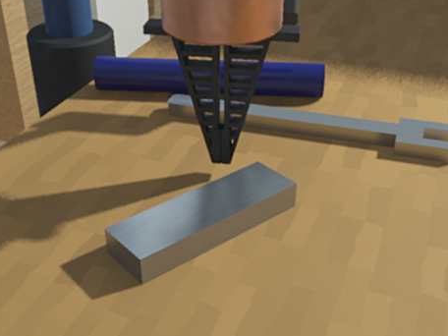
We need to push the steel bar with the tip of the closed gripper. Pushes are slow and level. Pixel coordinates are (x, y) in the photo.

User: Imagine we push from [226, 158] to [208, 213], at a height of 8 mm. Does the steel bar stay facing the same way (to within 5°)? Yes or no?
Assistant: No
